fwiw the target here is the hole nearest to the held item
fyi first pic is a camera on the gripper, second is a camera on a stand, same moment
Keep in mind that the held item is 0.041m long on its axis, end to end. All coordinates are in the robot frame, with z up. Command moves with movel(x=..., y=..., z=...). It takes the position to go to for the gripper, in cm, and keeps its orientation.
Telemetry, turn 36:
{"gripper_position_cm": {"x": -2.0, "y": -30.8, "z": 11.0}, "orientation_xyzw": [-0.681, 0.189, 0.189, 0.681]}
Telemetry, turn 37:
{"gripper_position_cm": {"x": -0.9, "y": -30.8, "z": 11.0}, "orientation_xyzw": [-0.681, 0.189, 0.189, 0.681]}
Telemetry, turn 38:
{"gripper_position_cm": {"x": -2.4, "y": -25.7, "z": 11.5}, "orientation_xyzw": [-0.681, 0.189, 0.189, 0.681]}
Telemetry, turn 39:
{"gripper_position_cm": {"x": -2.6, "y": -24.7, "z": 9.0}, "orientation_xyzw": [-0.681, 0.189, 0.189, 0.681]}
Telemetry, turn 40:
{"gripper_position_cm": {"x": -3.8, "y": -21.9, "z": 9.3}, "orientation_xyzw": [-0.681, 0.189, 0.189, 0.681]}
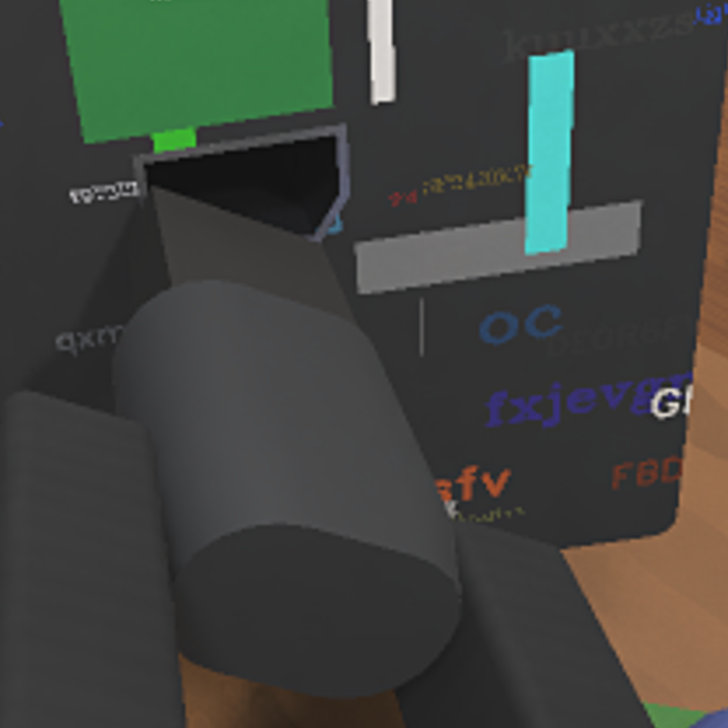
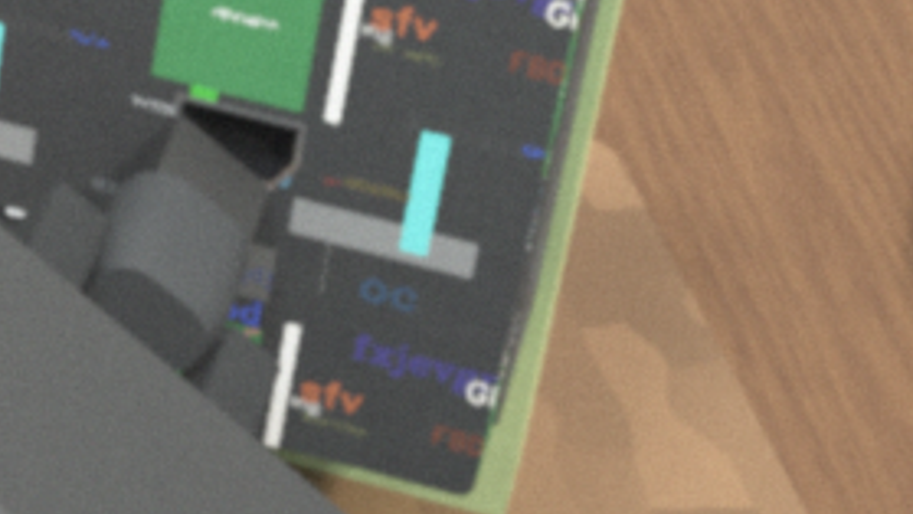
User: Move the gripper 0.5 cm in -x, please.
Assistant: movel(x=-4.3, y=-21.9, z=9.3)
